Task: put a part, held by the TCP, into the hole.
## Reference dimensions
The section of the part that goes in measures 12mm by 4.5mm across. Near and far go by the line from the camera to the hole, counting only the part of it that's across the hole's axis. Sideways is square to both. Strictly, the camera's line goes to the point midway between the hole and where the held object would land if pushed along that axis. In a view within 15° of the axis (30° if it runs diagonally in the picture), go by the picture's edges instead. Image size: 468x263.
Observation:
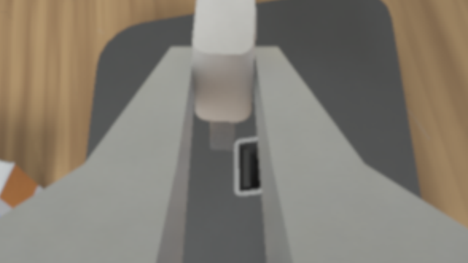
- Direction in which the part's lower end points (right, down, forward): [0.00, 0.56, 0.83]
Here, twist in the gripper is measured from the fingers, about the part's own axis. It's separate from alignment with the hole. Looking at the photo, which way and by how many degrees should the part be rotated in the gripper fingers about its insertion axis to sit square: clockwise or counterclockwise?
counterclockwise, 3°
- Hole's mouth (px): [249, 165]
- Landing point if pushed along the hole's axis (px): [258, 187]
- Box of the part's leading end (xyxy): [210, 97, 237, 151]
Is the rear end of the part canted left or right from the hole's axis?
Right
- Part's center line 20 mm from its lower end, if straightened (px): [194, 67]
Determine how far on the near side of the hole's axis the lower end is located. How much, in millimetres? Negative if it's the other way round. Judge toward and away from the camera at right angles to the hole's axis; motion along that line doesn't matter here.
6
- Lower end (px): [224, 123]
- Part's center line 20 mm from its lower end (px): [224, 63]
